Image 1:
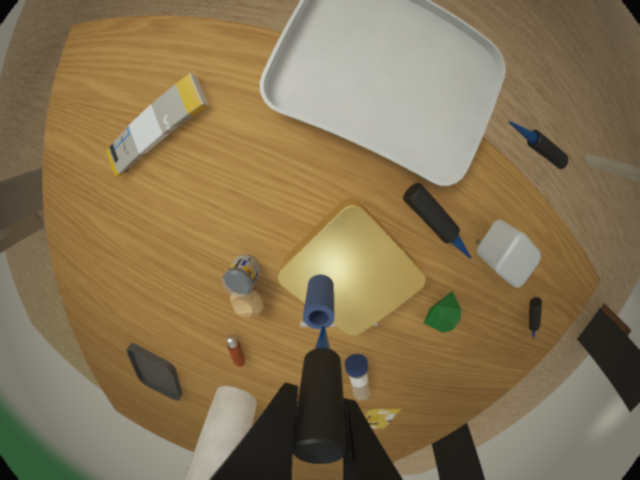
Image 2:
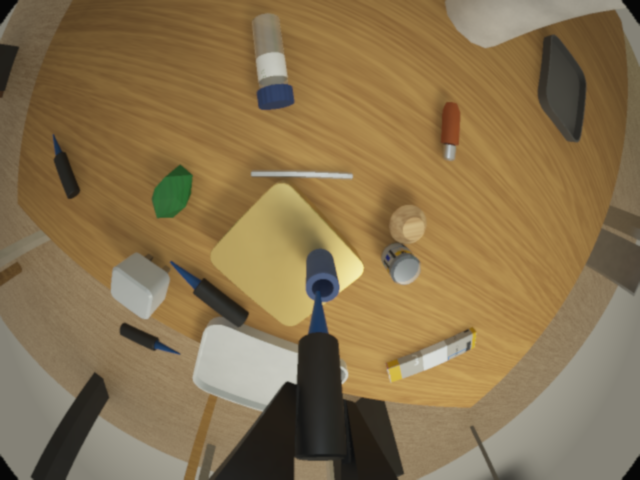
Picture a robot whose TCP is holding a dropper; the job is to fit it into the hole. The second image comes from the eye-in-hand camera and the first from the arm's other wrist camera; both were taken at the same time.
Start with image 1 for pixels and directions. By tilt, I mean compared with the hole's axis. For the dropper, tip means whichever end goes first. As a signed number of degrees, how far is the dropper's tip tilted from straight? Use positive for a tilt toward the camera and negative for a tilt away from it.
-13°

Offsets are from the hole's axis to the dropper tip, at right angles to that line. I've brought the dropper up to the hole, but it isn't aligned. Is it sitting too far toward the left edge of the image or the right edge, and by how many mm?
The right edge, 3.3 mm

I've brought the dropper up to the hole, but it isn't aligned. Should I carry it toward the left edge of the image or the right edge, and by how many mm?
The left edge, 3.3 mm

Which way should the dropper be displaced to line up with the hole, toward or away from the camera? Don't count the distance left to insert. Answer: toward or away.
toward

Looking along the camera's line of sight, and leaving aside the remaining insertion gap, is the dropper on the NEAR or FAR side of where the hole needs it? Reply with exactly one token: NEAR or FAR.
FAR

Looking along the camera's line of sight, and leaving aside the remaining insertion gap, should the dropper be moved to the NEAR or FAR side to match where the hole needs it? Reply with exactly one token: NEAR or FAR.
NEAR
